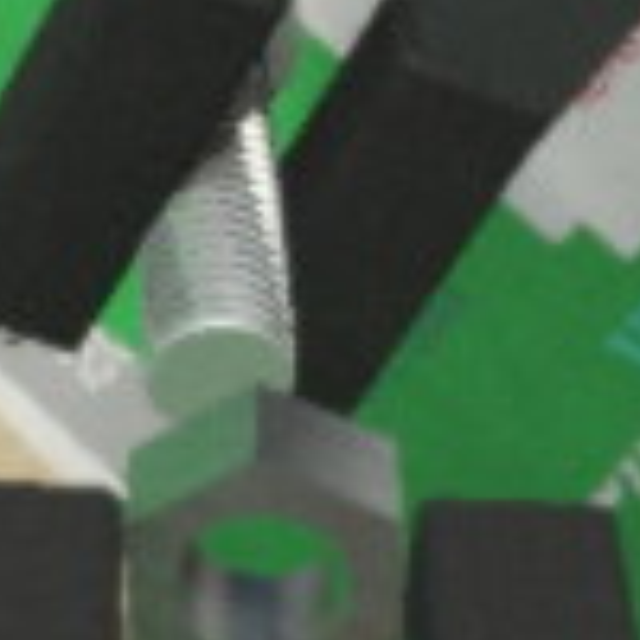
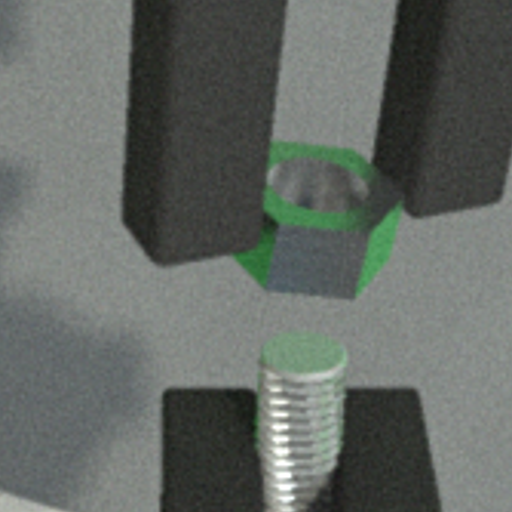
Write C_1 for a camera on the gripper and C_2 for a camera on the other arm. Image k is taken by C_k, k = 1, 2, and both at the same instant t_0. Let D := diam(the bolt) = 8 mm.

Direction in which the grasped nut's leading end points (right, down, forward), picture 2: [-0.14, 0.77, 0.62]
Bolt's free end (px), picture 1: (219, 380)
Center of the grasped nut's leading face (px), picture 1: (266, 505)

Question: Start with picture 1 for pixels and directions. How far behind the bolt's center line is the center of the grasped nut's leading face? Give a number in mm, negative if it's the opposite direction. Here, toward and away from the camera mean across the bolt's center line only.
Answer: -1.7

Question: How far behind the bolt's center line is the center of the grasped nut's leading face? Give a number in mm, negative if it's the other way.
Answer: -1.7
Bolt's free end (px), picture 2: (303, 352)
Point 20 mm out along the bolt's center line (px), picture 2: (313, 145)
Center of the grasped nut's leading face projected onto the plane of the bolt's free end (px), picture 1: (254, 352)
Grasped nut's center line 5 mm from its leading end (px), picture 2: (313, 203)
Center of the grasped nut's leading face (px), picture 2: (302, 253)

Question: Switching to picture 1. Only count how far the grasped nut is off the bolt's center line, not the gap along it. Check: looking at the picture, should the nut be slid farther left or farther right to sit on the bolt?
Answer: Farther left

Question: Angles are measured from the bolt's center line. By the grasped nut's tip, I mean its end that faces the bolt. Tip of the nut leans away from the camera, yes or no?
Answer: Yes

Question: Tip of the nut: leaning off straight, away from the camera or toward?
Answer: Away
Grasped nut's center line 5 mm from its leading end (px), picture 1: (264, 566)
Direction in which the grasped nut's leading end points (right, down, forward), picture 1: [0.11, -0.56, 0.82]

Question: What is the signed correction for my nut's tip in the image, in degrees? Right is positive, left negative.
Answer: -4°

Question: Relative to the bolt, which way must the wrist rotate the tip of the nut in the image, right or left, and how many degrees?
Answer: Left, 4 degrees
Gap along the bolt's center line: 11.3 mm
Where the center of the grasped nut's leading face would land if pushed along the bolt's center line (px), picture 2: (296, 367)
